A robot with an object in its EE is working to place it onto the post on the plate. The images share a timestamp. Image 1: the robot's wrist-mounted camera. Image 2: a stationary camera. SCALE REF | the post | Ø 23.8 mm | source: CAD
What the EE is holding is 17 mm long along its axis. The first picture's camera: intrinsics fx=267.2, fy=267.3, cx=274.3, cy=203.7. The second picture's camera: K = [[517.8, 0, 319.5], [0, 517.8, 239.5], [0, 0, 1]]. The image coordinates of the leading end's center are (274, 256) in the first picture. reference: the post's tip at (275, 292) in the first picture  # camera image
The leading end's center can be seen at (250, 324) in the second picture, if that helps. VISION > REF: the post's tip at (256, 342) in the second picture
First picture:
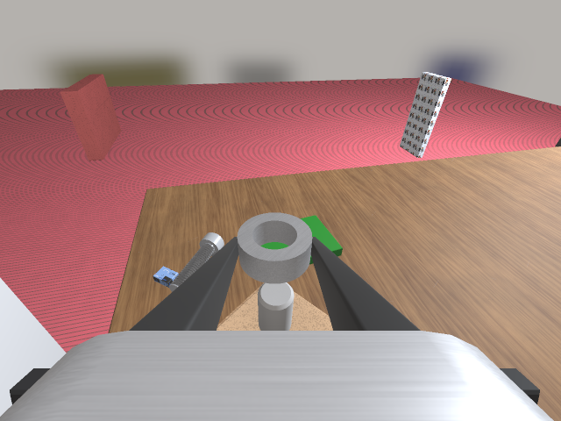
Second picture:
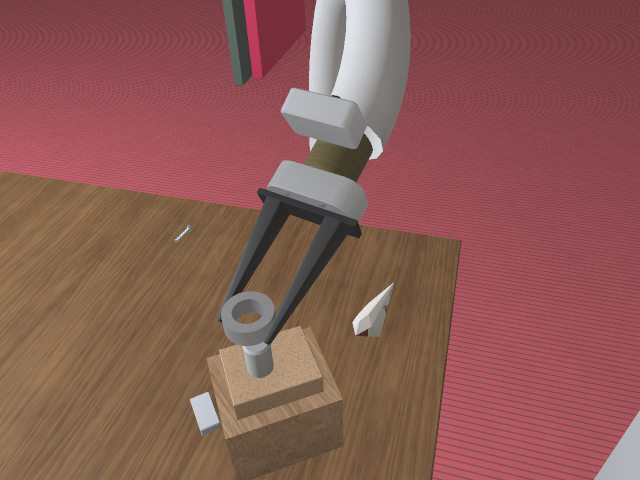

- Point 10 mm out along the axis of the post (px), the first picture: (276, 282)
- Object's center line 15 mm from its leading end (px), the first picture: (274, 237)
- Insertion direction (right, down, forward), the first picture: [-0.02, 0.82, 0.58]
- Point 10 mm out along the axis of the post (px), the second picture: (254, 335)
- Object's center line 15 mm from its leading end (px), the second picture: (248, 313)
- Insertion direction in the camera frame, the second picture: [0.03, 0.76, 0.64]
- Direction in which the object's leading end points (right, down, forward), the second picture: [0.03, 0.74, 0.68]
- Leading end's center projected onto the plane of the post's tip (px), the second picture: (254, 346)
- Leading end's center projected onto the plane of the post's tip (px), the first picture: (273, 286)

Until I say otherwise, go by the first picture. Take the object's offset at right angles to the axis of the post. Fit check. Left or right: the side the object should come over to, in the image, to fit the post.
Right

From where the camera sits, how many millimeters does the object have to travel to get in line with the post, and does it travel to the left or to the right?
1.4 mm, to the right

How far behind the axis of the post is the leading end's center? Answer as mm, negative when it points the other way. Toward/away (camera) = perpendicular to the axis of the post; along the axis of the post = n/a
4.6

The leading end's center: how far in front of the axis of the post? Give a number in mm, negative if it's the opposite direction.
-4.6
